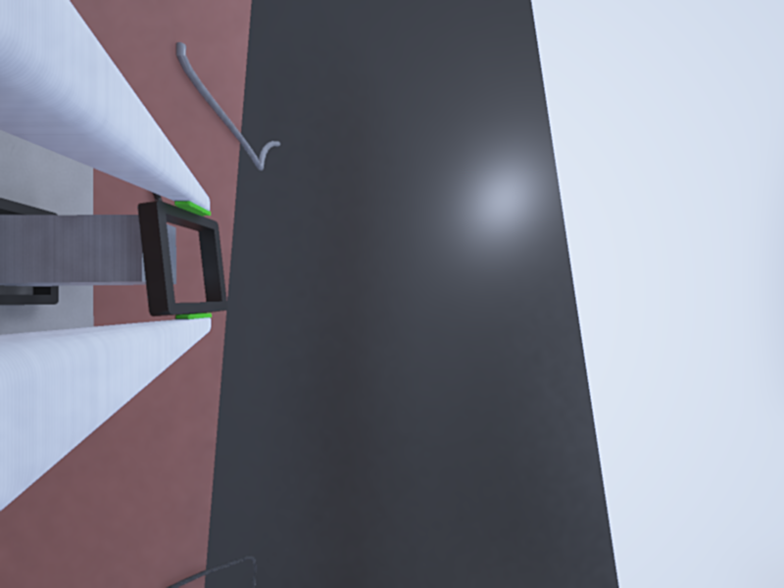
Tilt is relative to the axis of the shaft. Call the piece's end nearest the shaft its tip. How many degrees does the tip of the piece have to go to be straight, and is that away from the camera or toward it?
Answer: 7°, toward the camera
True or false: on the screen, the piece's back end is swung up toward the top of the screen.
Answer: True
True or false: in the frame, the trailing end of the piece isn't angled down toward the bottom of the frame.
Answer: True
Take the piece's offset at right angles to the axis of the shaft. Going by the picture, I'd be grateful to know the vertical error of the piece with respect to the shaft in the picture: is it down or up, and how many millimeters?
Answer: Down, 4.1 mm
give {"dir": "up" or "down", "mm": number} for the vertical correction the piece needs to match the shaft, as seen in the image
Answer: {"dir": "up", "mm": 4.1}
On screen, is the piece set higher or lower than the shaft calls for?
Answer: lower
